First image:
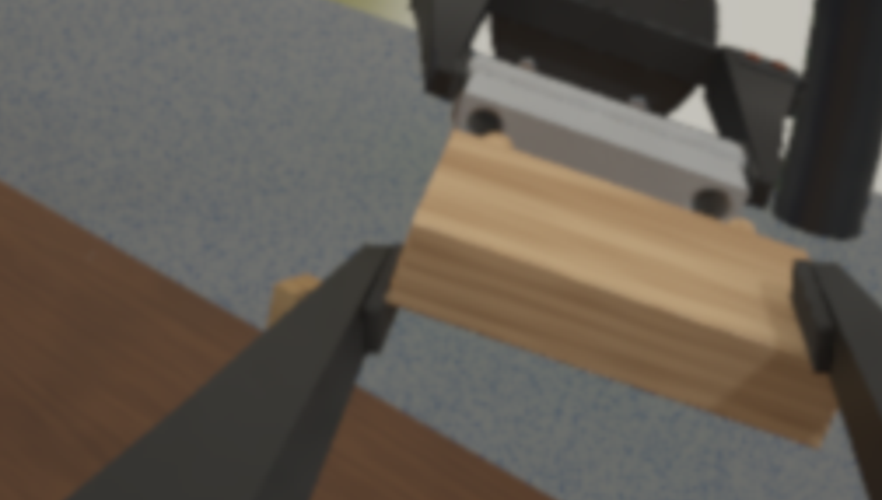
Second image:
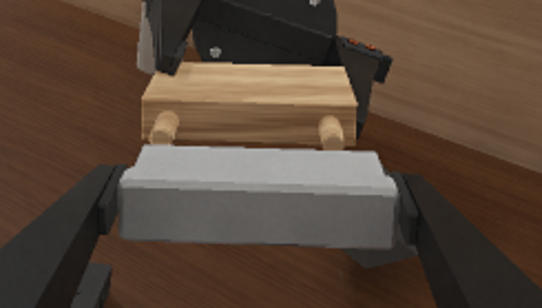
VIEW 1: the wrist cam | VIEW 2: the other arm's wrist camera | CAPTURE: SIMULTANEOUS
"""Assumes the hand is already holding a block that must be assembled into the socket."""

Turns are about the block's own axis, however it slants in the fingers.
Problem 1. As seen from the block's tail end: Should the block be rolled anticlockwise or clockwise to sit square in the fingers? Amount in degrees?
anticlockwise, 18.0°
